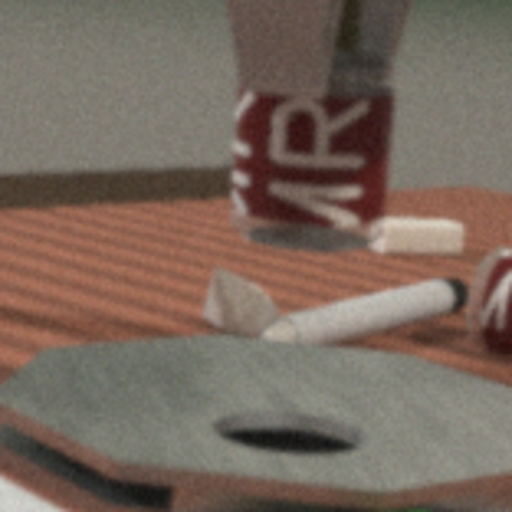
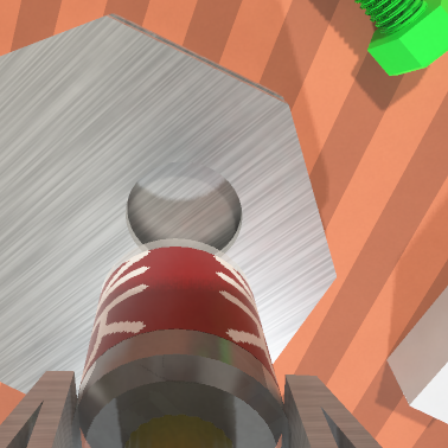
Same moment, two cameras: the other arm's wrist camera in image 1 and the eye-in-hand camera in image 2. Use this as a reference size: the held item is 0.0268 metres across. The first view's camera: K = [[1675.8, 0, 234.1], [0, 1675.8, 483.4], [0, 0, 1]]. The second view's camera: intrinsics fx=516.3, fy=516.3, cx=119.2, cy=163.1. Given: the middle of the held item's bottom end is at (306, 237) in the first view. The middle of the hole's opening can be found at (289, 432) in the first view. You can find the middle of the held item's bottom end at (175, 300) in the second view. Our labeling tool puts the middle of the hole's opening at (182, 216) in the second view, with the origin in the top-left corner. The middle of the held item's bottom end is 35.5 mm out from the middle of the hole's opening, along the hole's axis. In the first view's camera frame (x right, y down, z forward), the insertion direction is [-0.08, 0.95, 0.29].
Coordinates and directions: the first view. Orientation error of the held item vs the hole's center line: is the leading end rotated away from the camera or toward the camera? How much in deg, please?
away, 3 degrees

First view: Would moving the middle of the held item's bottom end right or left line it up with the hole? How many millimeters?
right, 0.1 mm

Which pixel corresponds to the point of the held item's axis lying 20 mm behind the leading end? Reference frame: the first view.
(314, 122)

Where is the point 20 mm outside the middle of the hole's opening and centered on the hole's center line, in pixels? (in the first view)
(299, 324)

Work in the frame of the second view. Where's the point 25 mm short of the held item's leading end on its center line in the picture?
(178, 408)

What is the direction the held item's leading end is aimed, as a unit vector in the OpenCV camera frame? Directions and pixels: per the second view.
[0.09, -0.32, 0.94]

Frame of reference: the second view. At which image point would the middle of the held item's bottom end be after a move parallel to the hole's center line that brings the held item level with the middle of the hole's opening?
(182, 217)

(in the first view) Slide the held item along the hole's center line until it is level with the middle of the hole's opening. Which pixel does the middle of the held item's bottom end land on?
(288, 431)
